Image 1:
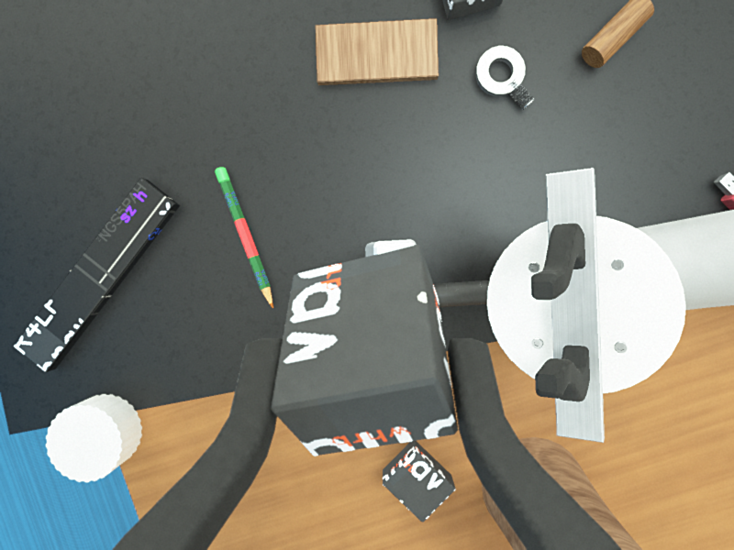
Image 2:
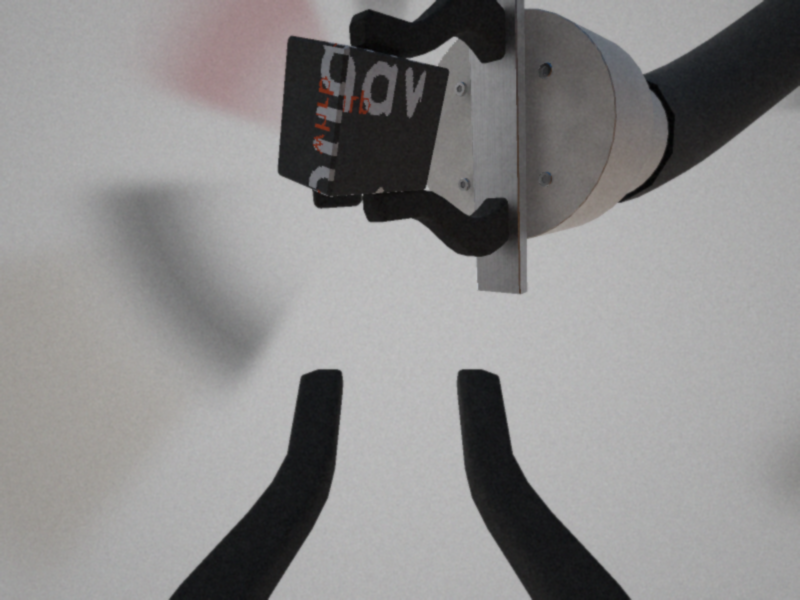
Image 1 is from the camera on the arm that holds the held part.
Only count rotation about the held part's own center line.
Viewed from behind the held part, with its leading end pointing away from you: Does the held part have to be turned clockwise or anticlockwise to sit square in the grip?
clockwise
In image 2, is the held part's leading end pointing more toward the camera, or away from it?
toward
